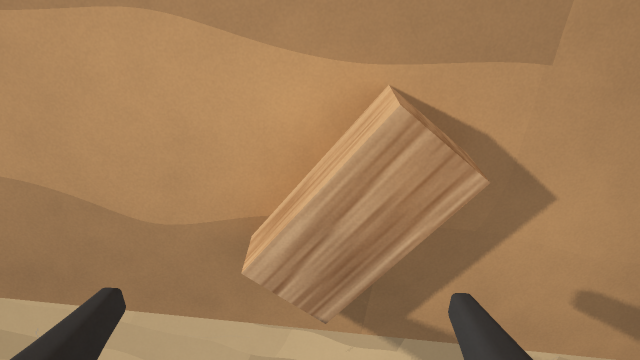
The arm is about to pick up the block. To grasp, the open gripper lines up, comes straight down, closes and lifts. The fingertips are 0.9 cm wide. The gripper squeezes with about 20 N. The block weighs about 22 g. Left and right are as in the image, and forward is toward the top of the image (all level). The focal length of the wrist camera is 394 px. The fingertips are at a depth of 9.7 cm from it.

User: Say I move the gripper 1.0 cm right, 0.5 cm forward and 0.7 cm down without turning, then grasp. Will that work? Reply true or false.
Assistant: false

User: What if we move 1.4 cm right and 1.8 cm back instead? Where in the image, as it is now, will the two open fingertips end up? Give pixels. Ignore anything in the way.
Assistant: [190, 349] and [491, 354]

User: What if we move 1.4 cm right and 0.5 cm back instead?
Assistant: [185, 314] and [504, 319]

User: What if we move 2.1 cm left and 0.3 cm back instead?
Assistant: [43, 307] and [363, 312]
